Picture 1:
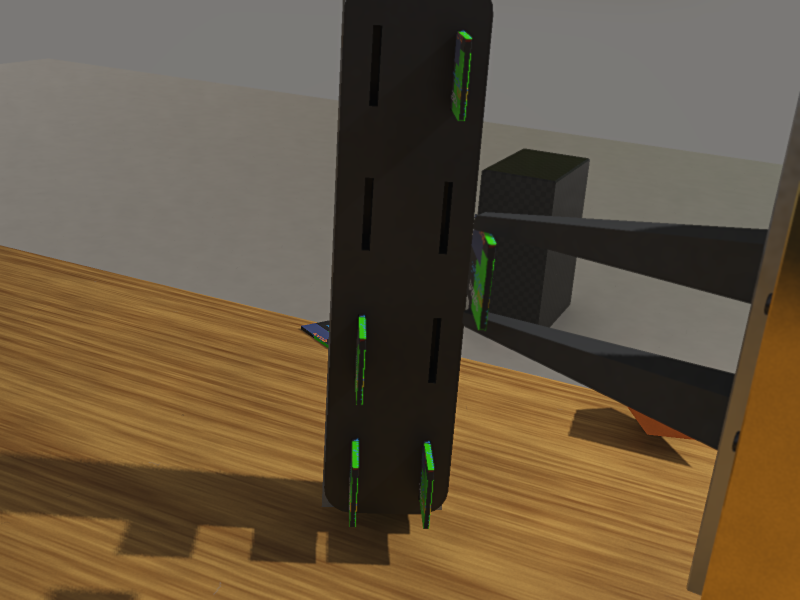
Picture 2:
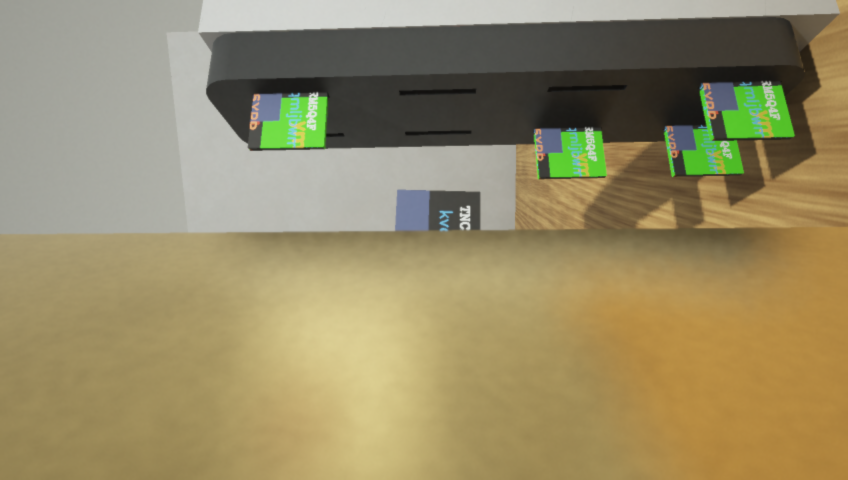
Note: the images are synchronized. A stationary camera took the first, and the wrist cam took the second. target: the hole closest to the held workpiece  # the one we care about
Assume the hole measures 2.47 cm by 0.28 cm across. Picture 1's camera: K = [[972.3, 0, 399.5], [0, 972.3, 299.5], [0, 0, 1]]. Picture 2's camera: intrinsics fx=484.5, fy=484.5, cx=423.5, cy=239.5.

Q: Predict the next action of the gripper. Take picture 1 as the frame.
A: Swing the held workpiece's rear end 2.3° farther from the camera, pivoting on its leading end. Shift the held workpiece 4.6 mm left and 1.8 mm closer to the camera. Then slide it straight in.
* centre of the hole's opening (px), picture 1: (445,218)
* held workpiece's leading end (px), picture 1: (474,253)
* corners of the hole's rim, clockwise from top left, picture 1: (444,181), (453,182), (447,254), (438,253)
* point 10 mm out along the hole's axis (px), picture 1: (448,227)
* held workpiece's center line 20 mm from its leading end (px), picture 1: (482,274)
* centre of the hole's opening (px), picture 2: (437,92)
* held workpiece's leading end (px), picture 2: (438,191)
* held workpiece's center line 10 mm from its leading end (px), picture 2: (437,224)
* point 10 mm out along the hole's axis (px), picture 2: (438,119)
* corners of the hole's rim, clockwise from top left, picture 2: (399,90), (476,88), (475,93), (399,95)
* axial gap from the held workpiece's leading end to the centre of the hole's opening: 36.8 mm
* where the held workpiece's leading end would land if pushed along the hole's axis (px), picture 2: (437,82)
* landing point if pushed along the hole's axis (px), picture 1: (460,218)
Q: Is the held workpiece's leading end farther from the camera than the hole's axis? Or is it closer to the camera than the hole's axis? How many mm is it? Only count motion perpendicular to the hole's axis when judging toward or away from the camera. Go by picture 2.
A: 4.9 mm closer
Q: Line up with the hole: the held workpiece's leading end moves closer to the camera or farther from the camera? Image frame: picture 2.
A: farther
